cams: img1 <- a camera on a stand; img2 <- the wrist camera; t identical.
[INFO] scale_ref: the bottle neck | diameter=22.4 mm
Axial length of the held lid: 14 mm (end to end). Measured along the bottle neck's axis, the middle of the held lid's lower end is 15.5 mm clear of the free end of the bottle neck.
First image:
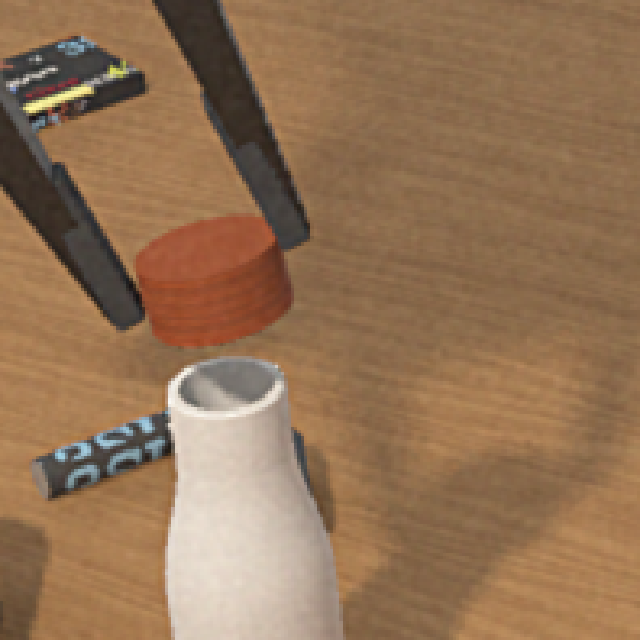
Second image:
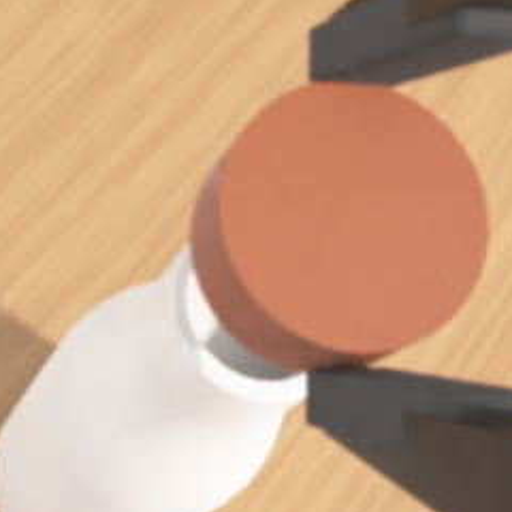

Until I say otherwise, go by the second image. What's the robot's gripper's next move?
Swing the held lid's back end 4° right and 8° up in the image, pivoting on its leading end. Move the held lid 1 mm down in the image. Then push it straight on.
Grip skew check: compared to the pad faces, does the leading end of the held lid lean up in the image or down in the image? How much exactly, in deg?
down, 13°
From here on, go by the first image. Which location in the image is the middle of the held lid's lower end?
[223, 313]
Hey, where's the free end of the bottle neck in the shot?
[226, 385]
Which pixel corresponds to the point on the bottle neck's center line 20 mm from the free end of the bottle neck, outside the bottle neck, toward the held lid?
[214, 292]
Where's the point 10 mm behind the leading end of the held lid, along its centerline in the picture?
[210, 265]
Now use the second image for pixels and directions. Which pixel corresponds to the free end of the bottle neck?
[262, 305]
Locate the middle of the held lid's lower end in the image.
[314, 247]
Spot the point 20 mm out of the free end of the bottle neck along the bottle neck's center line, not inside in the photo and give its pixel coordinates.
[329, 241]
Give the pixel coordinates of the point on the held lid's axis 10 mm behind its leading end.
[345, 222]
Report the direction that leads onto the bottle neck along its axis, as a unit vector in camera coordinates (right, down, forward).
[-0.30, 0.36, 0.89]
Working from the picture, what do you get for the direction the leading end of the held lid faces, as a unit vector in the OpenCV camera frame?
[-0.22, 0.24, 0.95]
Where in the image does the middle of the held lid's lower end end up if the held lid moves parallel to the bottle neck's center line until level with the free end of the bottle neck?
[264, 295]
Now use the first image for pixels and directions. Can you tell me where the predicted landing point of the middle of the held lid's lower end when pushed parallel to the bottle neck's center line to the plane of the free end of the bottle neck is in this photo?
[232, 385]
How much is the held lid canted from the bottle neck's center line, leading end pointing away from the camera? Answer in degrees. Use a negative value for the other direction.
-5
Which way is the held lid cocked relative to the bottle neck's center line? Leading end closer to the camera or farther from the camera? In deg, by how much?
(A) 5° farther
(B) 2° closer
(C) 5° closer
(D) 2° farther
C
